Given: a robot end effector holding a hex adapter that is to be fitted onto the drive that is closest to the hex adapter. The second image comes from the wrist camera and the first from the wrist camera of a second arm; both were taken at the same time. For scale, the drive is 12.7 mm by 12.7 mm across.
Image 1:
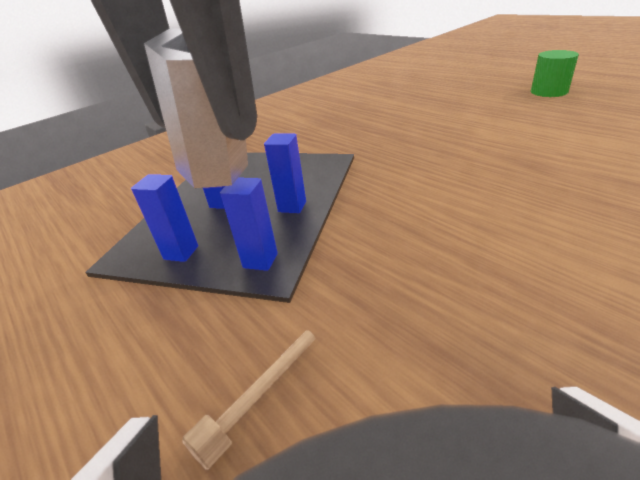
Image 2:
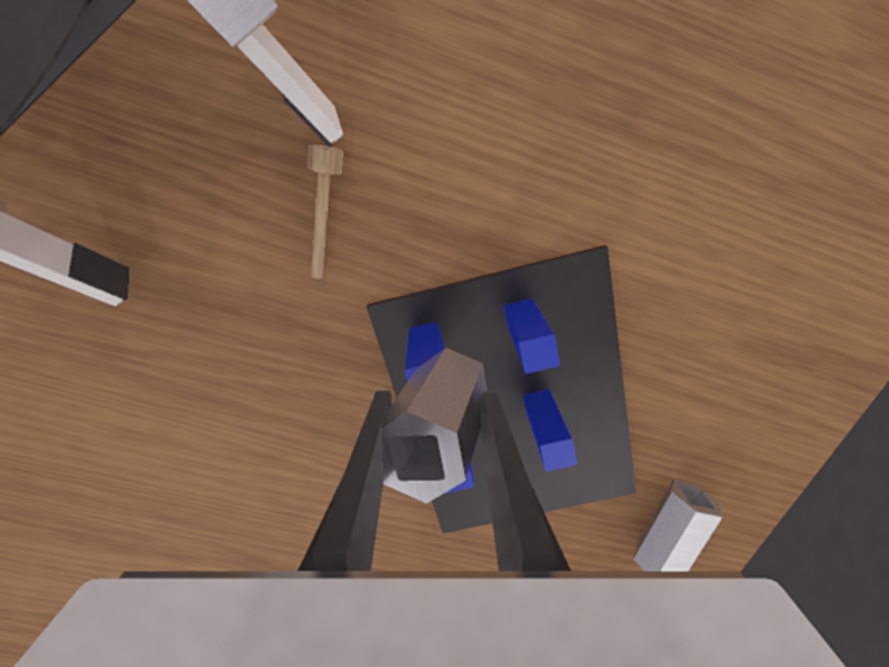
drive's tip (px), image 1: [240, 185]
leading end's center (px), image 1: [212, 168]
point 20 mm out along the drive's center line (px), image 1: [228, 136]
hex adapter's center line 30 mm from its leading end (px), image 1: [200, 94]
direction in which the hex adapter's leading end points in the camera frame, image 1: [-0.07, 0.67, 0.74]
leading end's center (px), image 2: [452, 384]
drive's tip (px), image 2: [425, 381]
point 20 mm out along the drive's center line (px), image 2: [425, 411]
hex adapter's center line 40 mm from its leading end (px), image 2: [422, 446]
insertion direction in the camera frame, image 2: [-0.03, -0.39, 0.92]
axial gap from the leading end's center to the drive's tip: 7.6 mm
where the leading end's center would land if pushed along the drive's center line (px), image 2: [451, 373]
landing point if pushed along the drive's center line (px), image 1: [218, 185]

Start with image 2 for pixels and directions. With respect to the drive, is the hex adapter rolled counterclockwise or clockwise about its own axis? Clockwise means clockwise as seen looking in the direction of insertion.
clockwise

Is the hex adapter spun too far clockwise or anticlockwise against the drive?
clockwise

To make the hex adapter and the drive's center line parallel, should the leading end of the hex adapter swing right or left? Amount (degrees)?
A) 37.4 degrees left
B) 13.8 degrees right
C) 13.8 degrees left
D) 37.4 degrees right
C

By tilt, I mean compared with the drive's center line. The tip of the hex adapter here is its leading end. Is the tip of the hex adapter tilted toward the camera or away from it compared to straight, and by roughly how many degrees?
Away from the camera, 4.8°

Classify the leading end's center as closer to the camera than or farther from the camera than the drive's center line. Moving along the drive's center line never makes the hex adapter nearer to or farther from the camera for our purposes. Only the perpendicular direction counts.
closer

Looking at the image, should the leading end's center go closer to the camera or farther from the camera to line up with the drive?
farther

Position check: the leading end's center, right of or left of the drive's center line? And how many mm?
right, 9.4 mm
